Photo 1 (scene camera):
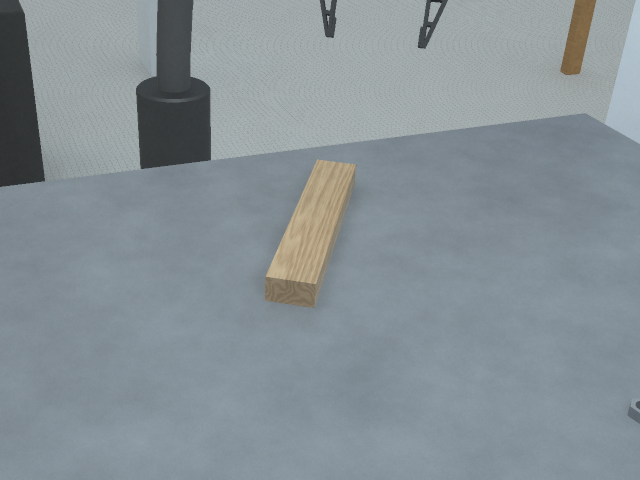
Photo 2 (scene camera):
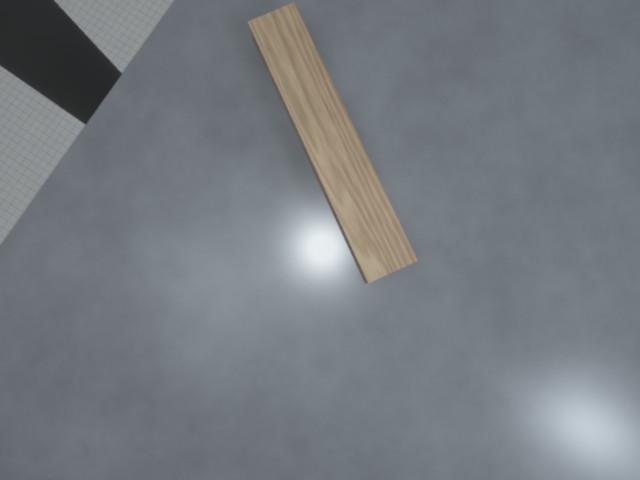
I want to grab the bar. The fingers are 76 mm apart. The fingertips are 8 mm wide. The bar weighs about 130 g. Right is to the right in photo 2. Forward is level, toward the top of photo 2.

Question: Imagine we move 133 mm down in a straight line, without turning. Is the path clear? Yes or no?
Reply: Yes
